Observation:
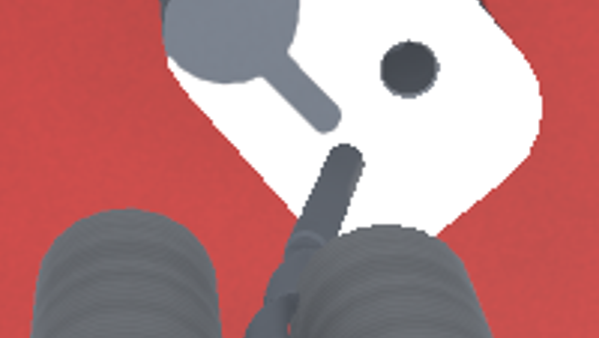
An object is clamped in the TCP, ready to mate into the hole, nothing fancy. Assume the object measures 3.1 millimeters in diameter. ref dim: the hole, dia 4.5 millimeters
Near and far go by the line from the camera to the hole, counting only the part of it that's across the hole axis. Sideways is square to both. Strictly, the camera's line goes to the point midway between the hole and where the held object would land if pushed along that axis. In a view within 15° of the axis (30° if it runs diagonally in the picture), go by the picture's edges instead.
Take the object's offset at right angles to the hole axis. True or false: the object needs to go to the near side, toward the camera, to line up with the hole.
True
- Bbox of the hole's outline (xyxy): [381, 42, 436, 95]
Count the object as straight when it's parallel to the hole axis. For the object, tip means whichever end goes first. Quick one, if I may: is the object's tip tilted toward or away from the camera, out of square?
Away
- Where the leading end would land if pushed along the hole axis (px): (339, 142)
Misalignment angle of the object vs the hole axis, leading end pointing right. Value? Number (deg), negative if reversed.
12
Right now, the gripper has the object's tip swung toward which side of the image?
Right
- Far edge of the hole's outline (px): (419, 93)
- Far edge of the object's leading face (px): (353, 178)
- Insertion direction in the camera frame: [-0.01, -0.17, 0.99]
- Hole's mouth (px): (409, 69)
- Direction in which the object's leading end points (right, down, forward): [0.24, -0.11, 0.96]
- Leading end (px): (346, 161)
